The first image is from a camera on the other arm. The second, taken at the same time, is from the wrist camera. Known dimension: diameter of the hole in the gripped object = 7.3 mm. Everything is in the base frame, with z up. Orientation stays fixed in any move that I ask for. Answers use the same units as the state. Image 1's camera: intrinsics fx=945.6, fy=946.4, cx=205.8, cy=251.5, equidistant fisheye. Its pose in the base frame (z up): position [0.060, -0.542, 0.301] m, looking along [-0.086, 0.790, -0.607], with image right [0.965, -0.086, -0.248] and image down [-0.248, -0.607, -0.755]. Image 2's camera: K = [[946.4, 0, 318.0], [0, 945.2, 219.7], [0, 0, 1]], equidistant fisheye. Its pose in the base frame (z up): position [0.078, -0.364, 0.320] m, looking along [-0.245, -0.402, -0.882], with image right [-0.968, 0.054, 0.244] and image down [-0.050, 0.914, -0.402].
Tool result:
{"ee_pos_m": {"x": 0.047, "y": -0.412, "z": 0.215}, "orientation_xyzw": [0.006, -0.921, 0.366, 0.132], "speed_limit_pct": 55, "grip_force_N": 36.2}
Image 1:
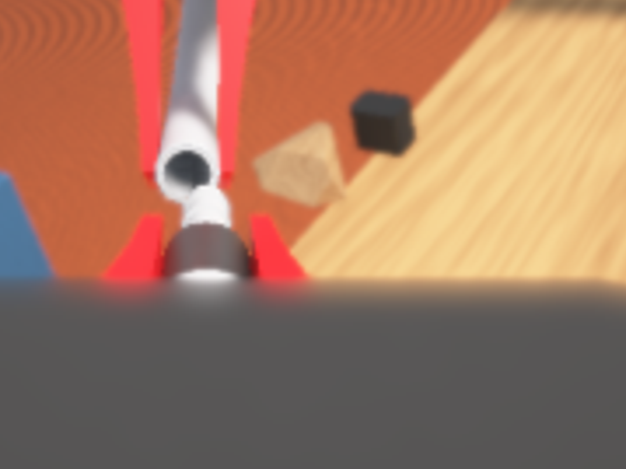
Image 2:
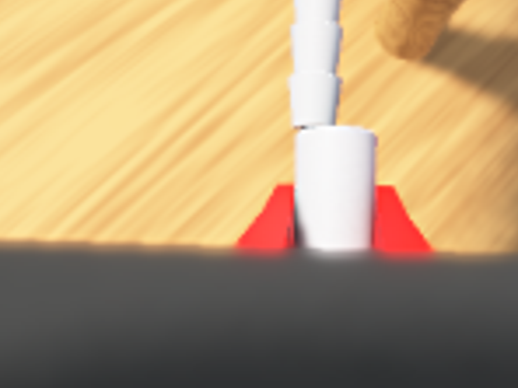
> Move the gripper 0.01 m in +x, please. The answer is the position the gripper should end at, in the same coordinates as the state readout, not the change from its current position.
{"x": 0.057, "y": -0.412, "z": 0.215}

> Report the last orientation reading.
[0.006, -0.921, 0.366, 0.132]
